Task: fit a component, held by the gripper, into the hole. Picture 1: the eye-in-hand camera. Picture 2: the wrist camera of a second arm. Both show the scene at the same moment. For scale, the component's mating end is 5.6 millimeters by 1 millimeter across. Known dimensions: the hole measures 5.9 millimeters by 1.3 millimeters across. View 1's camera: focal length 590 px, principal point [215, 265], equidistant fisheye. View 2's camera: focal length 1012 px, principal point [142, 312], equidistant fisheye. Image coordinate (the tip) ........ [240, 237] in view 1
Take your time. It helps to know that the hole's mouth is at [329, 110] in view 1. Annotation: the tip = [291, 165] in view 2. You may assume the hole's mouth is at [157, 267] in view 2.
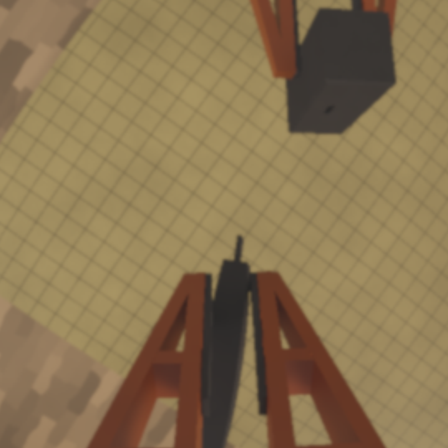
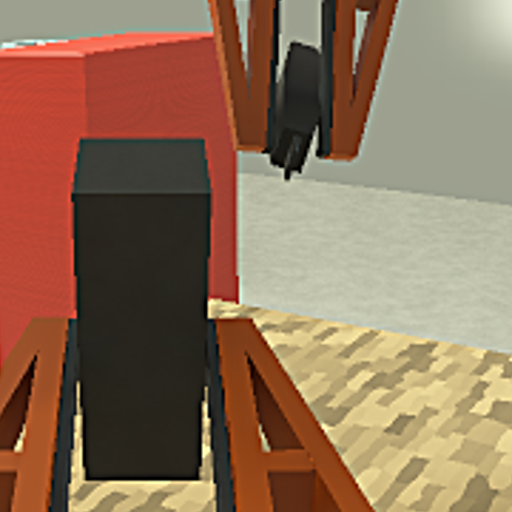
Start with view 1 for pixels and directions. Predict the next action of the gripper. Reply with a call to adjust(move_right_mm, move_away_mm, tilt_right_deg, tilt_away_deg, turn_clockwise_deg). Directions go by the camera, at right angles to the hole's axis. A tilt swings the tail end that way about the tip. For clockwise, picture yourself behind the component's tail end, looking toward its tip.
adjust(19.8, 5.7, 9, 6, 12)
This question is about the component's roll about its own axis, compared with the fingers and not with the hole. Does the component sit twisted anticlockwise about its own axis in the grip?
Yes
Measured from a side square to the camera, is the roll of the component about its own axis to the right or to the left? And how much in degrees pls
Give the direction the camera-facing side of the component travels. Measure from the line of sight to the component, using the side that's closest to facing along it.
Hard to tell from this view: somewhere between 18 degrees left and 11 degrees right. A closer look or another angle would help.
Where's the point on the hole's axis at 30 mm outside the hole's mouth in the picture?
[336, 247]
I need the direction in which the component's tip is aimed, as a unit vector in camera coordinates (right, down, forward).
[0.14, -0.98, 0.12]
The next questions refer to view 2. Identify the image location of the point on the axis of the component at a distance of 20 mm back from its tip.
[295, 111]
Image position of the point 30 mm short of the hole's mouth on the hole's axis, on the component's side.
[154, 171]
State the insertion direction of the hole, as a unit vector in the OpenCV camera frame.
[0.00, 0.53, -0.85]
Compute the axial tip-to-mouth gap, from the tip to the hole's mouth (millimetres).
28
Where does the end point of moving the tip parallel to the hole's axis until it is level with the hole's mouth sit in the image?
[319, 254]
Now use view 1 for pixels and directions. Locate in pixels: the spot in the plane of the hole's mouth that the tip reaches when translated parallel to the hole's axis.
[236, 105]
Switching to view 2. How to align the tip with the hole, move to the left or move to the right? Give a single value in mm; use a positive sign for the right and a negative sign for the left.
-20
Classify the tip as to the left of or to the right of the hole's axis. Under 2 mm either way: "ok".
Right
